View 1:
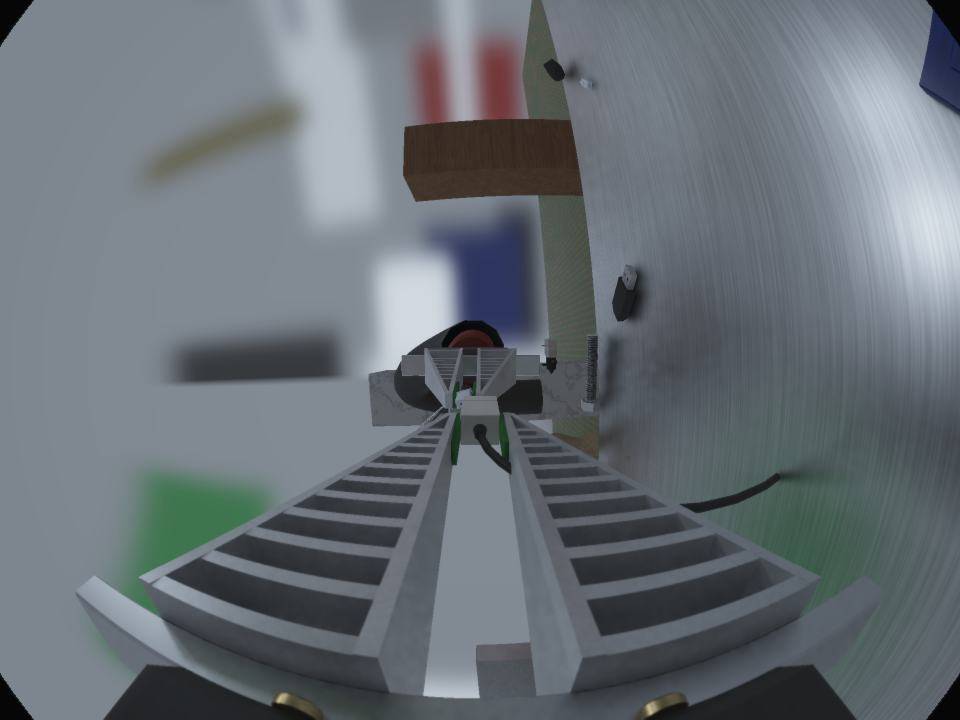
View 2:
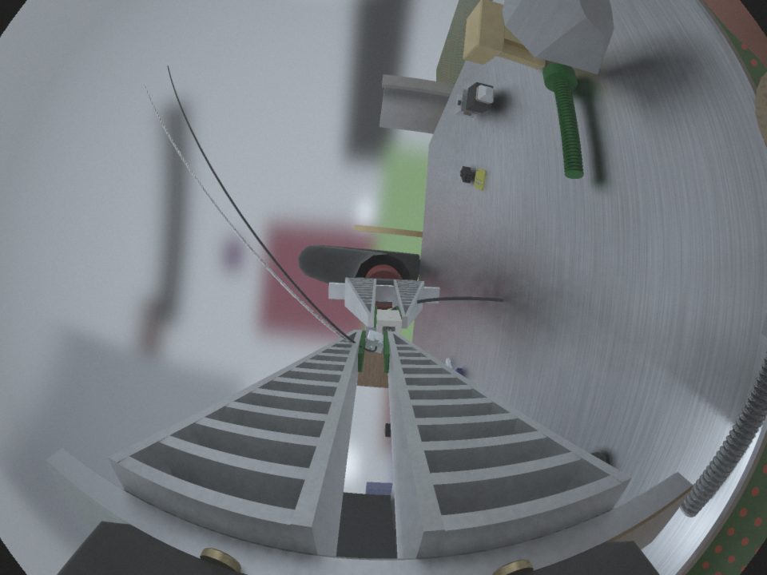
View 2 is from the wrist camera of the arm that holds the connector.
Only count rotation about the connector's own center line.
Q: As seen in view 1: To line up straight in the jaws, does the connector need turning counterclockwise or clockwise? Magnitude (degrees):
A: 16° clockwise

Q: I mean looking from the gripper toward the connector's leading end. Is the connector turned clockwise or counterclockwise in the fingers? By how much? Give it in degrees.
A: 16° clockwise

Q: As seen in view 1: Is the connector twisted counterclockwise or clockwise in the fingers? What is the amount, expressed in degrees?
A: 16° counterclockwise

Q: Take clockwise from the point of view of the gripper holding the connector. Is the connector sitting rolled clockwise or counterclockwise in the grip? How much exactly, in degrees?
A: 16° clockwise
